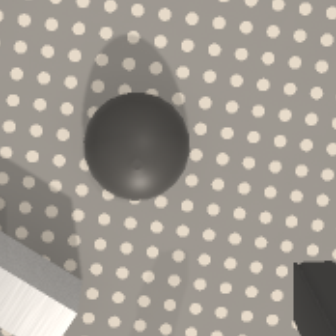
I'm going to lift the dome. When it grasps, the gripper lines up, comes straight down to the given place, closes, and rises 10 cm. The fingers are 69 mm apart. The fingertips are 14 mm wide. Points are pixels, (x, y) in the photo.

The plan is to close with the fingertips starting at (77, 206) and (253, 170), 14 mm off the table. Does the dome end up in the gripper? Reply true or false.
false
